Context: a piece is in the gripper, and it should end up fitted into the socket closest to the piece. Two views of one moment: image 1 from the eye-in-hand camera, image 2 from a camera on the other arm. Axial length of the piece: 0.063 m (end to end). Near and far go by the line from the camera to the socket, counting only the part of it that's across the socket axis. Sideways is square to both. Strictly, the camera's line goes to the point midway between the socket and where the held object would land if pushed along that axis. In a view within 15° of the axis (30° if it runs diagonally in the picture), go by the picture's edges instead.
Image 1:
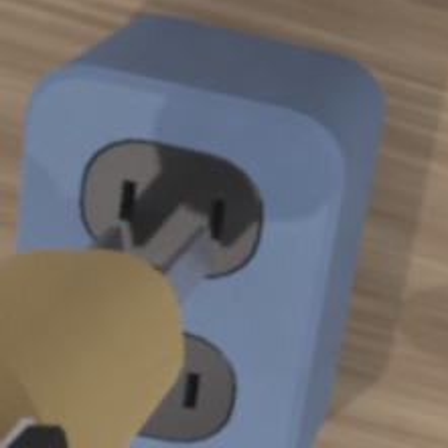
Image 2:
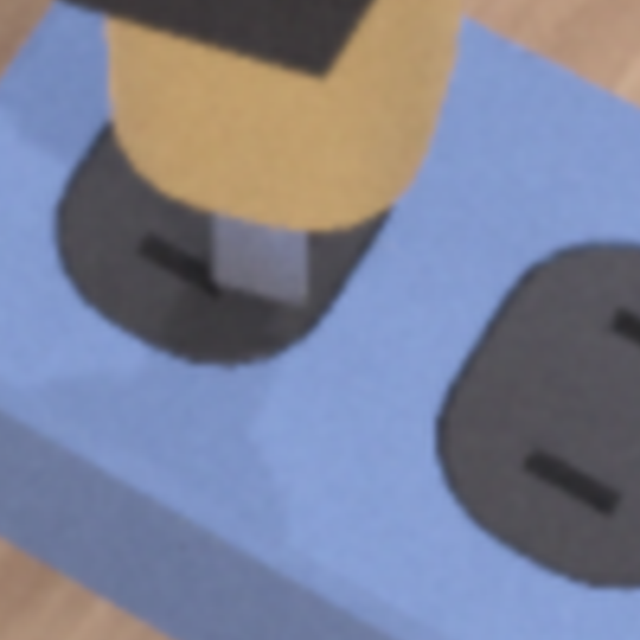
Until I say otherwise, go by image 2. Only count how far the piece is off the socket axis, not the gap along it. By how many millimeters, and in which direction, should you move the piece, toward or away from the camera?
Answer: 1.5 mm away from the camera

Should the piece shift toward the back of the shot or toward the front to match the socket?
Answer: Toward the back

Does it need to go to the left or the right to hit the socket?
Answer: left

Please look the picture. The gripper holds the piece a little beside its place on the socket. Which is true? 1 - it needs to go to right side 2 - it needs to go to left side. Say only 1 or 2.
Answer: 2

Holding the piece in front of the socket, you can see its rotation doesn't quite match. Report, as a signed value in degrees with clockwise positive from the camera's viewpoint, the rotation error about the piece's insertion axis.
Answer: -14 degrees

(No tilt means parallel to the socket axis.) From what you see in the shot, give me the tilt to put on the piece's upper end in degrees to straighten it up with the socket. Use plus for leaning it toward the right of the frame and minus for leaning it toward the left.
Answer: 3°

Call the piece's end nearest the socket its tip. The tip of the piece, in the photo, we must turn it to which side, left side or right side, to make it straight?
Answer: left
